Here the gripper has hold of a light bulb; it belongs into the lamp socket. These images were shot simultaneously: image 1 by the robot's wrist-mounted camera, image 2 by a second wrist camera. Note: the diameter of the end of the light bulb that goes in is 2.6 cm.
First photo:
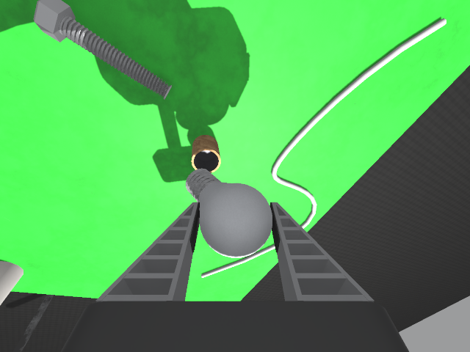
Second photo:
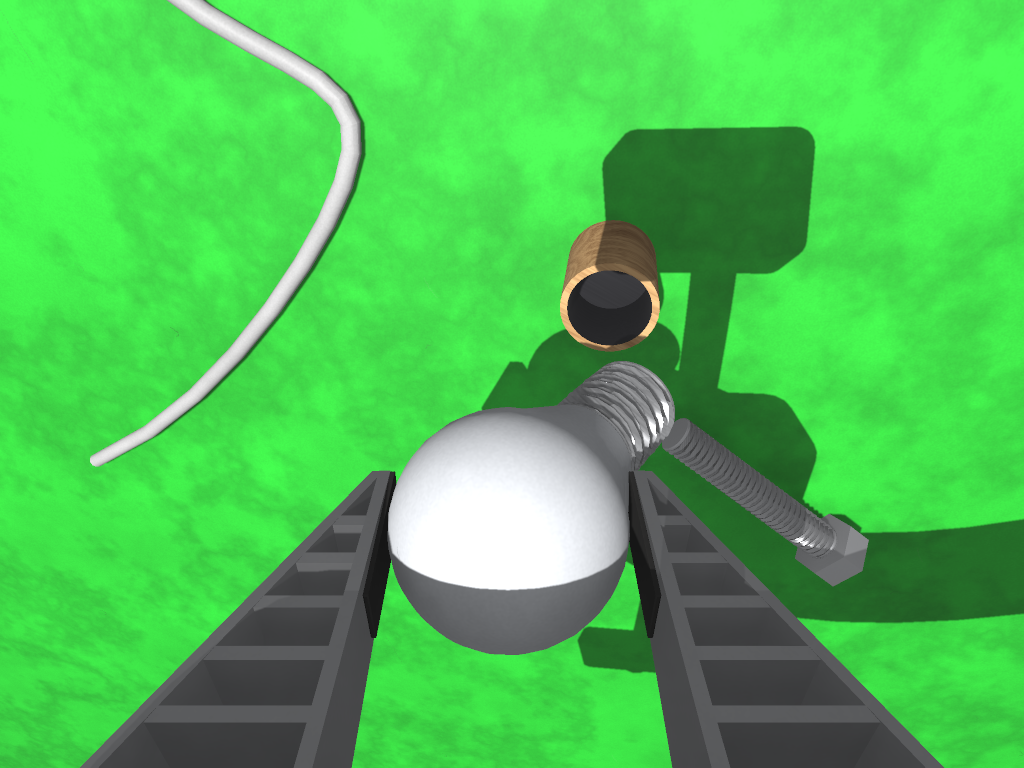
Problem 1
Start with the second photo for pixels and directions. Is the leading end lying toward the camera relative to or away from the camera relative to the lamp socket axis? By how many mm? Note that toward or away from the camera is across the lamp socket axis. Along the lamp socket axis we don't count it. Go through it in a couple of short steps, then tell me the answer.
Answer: The second photo: leading end at [633, 401], lamp socket at [609, 309]
The first photo: leading end at [198, 180], lamp socket at [206, 161]
Let g be the gap along the axis, d the offset away from the second photo's camera, and s the offset to the right in the second photo
s ≈ 7.5 mm
In the second photo it looks 24.5 mm out along the axis: 0.47 g + 0.88 d - 0.03 s = 24.5
In the first photo it looks 16.6 mm out along the axis: 0.5 g - 0.86 d + 0.09 s = 16.6
Solving: g = 41.8 mm, d = 5.8 mm
So: away, 5.8 mm
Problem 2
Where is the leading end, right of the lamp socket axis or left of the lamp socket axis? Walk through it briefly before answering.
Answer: Leading end at [633, 401], lamp socket at [609, 309]
Gap along the axis ≈ 42.2 mm
Pushed straight in, it lands at [632, 325]
Its miss has a component of 23.8 px right
Scale that way ≈ 3.16 px/mm
Offset = 23.8 / 3.16 = 7.5 mm
So: right
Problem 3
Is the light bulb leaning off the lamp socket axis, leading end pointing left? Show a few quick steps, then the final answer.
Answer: Leading end at [633, 401]
50 mm back along its center line: [526, 508]
If it were straight, that would be at [633, 540]
The difference has a component of 108.6 px left
At about 4.68 px/mm, that's 108.6 / 4.68 = 23.2 mm
Its back end leans asin(23.2 / 50) = 28° that way, so its leading end points right
So: no
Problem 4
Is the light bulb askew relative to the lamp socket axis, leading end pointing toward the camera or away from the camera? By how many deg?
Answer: away, 3°
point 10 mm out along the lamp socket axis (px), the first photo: [206, 166]
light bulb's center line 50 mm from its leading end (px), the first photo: [230, 213]
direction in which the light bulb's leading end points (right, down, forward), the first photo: [-0.59, -0.46, 0.66]
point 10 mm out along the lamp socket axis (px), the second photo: [608, 324]
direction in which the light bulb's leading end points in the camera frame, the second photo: [0.59, -0.45, 0.67]
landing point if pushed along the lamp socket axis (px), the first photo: [198, 157]
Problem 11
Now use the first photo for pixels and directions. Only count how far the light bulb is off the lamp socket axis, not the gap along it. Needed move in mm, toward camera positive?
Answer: -4.6 mm
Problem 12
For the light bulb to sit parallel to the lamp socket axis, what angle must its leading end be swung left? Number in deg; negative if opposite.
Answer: -28
